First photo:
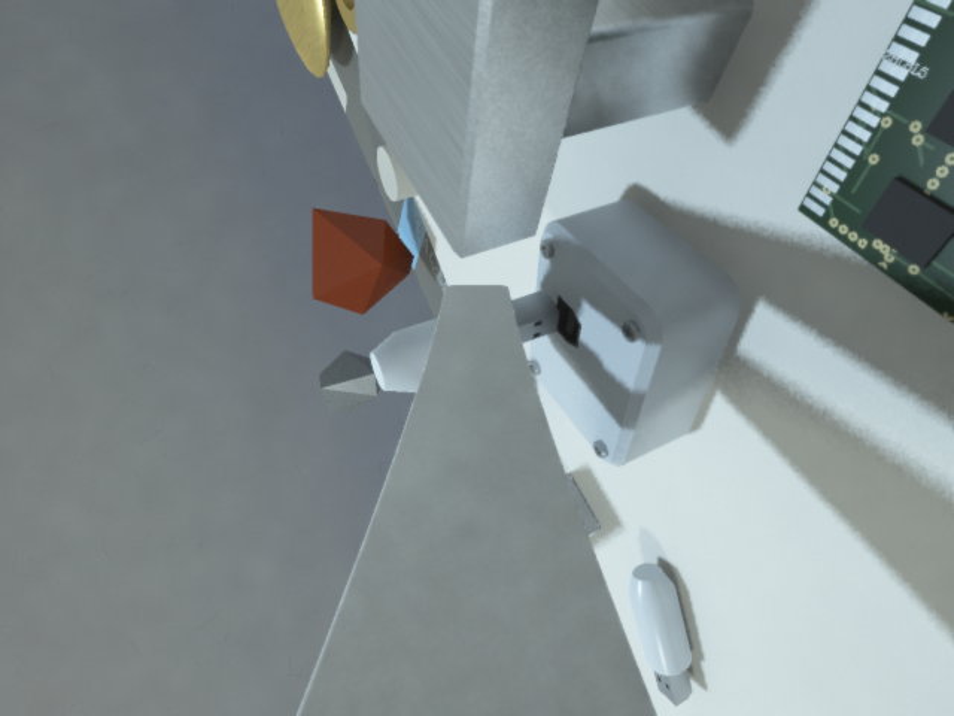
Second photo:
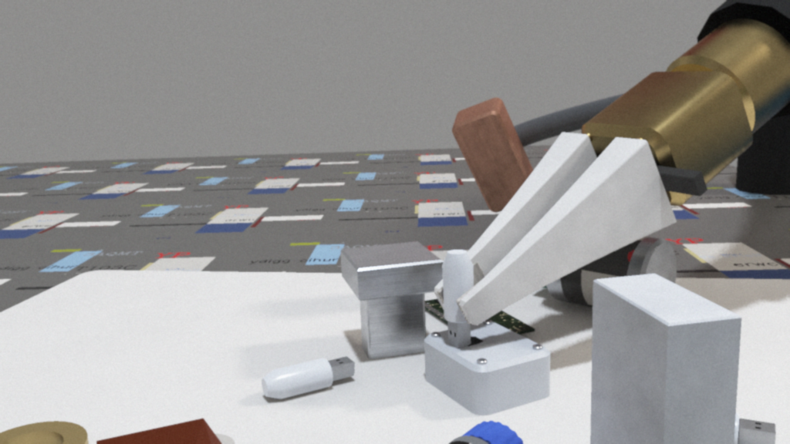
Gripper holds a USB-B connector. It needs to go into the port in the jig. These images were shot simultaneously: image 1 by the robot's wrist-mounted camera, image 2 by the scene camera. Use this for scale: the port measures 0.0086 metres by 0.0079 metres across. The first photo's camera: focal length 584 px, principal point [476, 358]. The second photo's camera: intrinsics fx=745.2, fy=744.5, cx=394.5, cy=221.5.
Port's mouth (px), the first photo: [567, 324]
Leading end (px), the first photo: [550, 312]
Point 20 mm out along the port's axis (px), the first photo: [487, 354]
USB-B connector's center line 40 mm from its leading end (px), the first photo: [385, 368]
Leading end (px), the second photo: [460, 344]
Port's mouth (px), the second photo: [470, 340]
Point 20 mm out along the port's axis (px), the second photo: [470, 297]
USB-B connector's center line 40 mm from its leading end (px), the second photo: [457, 255]
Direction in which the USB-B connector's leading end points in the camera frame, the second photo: [0.05, 0.98, 0.19]
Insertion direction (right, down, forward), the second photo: [0.04, 0.98, 0.21]
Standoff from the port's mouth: 0 mm
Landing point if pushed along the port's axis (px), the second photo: [460, 344]
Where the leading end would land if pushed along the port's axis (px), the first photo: [551, 312]
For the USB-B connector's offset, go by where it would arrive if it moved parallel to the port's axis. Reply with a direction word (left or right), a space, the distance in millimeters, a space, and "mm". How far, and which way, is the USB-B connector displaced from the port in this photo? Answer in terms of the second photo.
left 5 mm
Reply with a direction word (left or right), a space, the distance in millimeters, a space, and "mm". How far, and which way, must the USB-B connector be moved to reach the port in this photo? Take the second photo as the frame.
right 5 mm
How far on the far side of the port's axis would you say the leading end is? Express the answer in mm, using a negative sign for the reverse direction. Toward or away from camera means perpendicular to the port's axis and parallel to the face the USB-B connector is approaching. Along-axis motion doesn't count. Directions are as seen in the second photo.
-5
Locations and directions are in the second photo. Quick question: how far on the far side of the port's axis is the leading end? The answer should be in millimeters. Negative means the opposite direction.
-5
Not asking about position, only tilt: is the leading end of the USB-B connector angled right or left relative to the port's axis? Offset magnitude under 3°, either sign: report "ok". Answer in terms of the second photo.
ok
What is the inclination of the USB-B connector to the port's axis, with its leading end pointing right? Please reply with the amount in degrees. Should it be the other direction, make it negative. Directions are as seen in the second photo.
0.8
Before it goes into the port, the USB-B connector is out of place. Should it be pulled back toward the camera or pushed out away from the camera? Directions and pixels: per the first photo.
Pulled back
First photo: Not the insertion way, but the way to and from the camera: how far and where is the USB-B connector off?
5 mm too far from the camera
